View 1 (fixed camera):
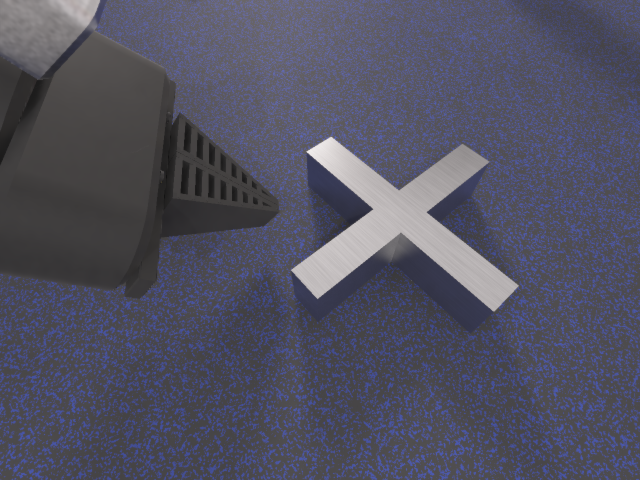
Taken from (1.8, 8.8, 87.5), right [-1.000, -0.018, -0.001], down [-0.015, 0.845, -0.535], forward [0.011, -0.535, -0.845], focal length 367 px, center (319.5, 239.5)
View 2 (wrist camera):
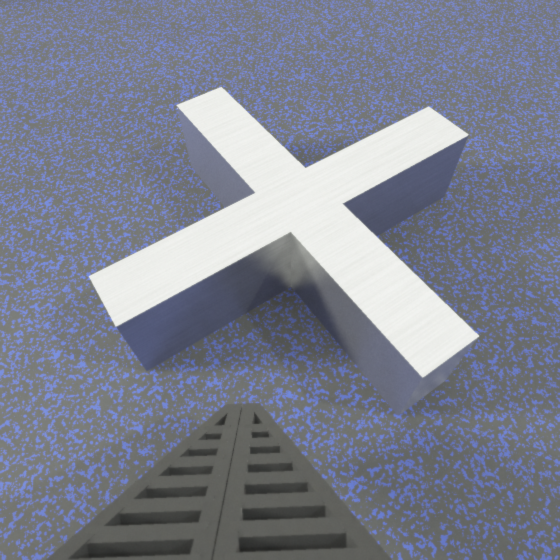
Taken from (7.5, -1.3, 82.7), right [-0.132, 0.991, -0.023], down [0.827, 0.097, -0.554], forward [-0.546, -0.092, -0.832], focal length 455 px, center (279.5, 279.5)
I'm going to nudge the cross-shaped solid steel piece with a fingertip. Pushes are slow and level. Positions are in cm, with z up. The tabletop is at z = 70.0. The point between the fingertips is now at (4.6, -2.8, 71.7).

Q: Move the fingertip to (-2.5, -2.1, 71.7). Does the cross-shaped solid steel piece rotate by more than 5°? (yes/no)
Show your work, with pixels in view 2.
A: The push goes from (244, 430) to (302, 210).
In view 2, it goes mostly up.
The center of mass is at (297, 229). Projected to the push's height, it's at (298, 223).
The push's line passes through the center of mass.
Pushing up, through the center of mass, slides it with almost no turn.
Answer: no
